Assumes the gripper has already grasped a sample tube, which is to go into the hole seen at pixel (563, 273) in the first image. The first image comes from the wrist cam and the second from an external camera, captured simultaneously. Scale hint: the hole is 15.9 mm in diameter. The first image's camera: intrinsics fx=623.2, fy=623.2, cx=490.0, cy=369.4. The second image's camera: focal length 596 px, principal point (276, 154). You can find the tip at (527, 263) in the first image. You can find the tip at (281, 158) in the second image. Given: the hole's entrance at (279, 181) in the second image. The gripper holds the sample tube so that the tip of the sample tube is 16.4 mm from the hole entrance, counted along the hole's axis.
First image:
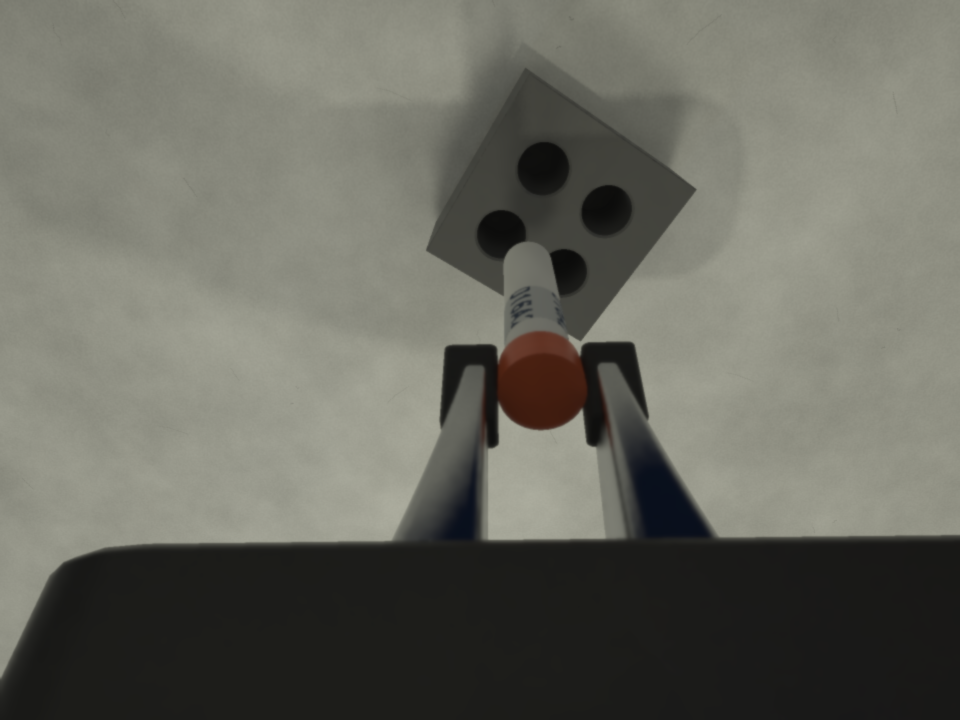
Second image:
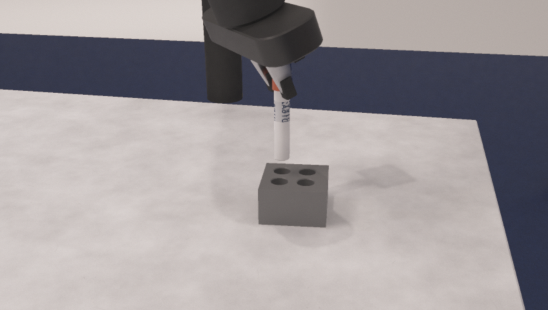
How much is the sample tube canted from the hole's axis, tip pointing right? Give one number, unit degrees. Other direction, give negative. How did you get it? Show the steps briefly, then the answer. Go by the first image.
Tip at (527, 263)
50 mm back along its center line: (535, 334)
If it were straight, that would be at (535, 334)
The difference has a component of 0.0 px left
At about 4.37 px/mm, that's 0.0 / 4.37 = 0.0 mm
Its back end leans asin(0.0 / 50) = 0° that way
Final answer: 0
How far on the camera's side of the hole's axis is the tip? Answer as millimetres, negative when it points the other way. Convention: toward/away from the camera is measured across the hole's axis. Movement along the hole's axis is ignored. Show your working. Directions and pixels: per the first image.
The first image: tip at (527, 263), hole at (563, 273)
The second image: tip at (281, 158), hole at (279, 181)
Let g be the gap along the axis, d the offset away from the first image's camera, and s the offset to the right in the first image
s ≈ -10.4 mm
In the first image it looks -5.5 mm out along the axis: 0.35 g + 0.94 d + 0.07 s = -5.5
In the second image it looks 21.2 mm out along the axis: 0.91 g - 0.26 d - 0.32 s = 21.2
Solving: g = 16.4 mm, d = -11.2 mm
Final answer: 11.2
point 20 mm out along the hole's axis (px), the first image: (568, 295)
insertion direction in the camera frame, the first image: [0.02, -0.47, 0.88]
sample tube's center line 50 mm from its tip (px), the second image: (281, 106)
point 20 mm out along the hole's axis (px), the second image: (279, 160)
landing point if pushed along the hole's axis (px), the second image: (282, 174)
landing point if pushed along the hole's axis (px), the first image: (525, 247)
